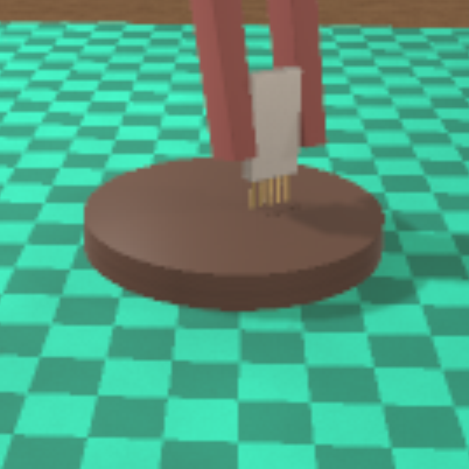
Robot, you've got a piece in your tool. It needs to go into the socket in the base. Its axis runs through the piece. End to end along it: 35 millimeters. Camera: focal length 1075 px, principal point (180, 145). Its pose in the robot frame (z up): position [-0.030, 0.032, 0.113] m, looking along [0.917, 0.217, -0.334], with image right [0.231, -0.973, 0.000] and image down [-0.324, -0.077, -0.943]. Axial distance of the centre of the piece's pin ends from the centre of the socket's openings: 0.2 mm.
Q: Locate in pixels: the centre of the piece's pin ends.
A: (269, 204)

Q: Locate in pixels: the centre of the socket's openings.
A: (284, 211)

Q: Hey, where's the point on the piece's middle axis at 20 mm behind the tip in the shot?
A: (272, 129)

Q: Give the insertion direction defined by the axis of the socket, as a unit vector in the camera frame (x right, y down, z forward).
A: [0.00, 0.94, 0.33]

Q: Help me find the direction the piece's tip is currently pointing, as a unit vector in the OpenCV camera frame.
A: [0.00, 0.94, 0.34]

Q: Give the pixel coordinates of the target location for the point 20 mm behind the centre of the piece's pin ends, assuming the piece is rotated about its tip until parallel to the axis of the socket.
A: (272, 129)

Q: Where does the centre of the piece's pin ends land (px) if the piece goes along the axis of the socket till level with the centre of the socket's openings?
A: (269, 205)

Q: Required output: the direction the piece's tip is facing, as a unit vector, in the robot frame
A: [0.01, 0.00, -1.00]

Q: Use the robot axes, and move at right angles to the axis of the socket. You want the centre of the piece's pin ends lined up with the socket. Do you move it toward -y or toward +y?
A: -y

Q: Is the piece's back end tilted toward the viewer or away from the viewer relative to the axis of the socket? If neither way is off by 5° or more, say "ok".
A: ok

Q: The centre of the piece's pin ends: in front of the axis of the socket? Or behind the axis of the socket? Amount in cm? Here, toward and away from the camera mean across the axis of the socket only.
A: Unclear from this view: somewhere between 0.00 cm and 1.00 cm behind. I'd look again from closer, or from another side.

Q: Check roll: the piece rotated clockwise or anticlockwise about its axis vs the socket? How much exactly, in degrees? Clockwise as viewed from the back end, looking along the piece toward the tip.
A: Unclear from this view: probably between 19° clockwise and 17° anticlockwise. A closer look or another angle would help.

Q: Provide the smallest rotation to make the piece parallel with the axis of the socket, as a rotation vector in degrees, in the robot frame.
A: [0, 0, 0]

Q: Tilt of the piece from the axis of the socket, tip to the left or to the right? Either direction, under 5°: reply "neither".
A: neither

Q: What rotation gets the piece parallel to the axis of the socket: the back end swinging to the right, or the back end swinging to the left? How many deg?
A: 0°
